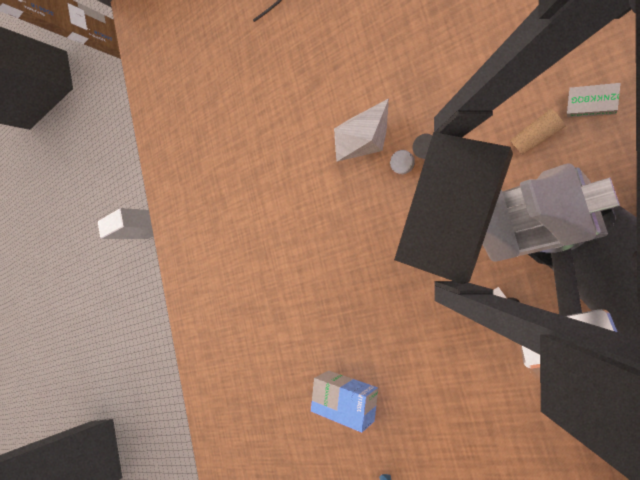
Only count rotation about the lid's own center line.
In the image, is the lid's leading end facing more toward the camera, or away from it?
Away

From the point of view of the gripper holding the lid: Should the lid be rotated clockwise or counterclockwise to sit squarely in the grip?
Counterclockwise

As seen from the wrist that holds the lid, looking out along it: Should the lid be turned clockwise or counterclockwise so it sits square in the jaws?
Counterclockwise
